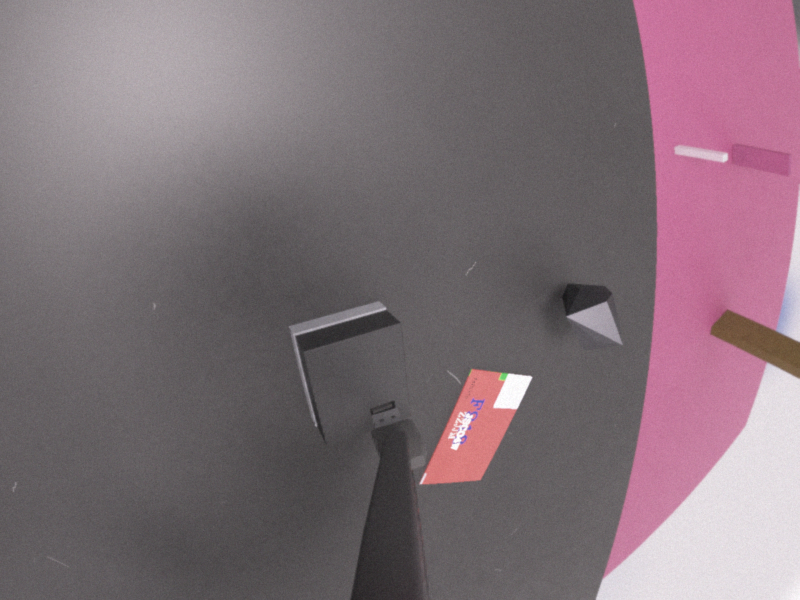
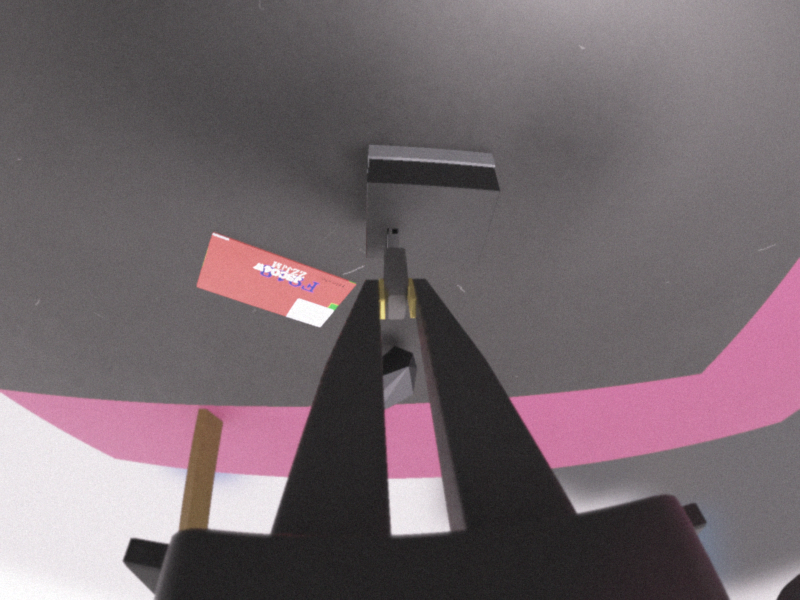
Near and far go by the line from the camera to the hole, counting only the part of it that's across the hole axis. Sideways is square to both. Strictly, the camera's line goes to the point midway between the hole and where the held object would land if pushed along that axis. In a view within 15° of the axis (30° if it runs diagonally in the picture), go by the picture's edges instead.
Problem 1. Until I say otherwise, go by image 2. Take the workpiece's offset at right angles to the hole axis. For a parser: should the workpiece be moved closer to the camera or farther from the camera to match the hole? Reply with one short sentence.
It should be moved farther from the camera.
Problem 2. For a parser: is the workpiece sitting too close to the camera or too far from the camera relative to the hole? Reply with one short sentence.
It is too close to the camera.
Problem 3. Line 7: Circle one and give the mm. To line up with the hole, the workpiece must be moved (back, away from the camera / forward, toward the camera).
Back, away from the camera, 1 mm
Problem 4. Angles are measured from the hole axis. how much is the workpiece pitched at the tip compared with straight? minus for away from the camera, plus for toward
-8°
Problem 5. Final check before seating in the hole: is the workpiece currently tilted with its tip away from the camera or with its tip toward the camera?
It is tilted with its tip 8° away from the camera.
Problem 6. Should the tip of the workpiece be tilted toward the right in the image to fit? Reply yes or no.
yes
